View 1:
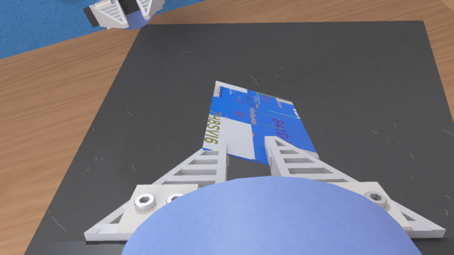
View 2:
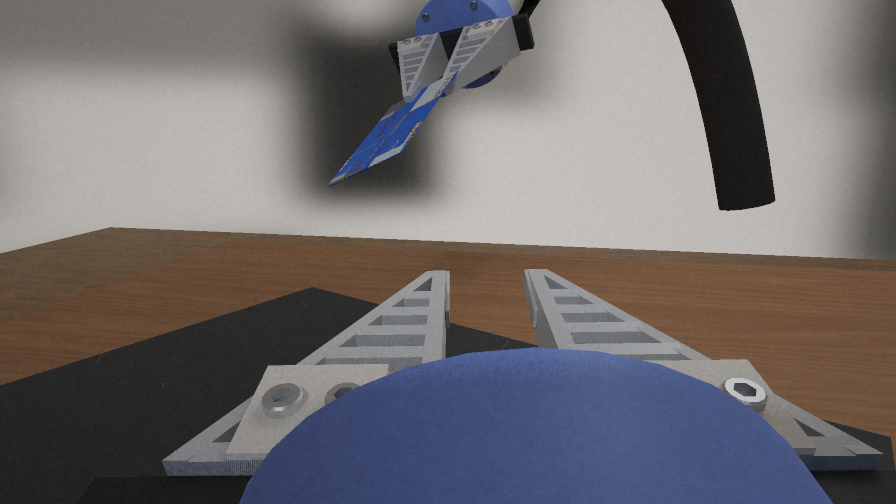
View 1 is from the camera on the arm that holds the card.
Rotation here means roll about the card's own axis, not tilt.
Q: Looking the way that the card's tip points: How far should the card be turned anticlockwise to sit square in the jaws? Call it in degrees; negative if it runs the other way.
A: 17

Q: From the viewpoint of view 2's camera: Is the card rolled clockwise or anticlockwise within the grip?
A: anticlockwise

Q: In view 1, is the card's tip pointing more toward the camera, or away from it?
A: away

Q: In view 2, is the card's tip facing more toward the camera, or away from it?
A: toward
